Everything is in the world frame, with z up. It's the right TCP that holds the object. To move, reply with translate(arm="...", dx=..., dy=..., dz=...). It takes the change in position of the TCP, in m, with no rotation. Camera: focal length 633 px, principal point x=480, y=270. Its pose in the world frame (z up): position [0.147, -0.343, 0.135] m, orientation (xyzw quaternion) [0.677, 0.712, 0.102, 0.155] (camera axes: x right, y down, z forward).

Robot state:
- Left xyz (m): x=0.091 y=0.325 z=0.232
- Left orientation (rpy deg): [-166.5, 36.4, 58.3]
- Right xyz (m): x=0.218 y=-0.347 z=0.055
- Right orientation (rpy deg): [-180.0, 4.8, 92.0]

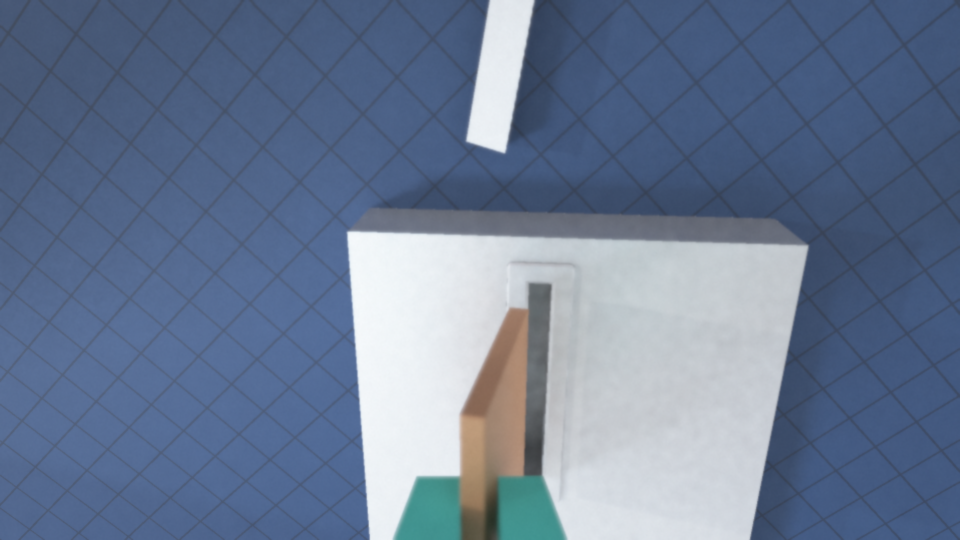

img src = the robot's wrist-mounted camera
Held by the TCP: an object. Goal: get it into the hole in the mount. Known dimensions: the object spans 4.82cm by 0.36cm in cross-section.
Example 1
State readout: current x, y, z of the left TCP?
x=0.091 y=0.325 z=0.232

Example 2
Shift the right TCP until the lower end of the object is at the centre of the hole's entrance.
translate(arm="right", dx=-0.001, dy=0.004, dz=-0.008)
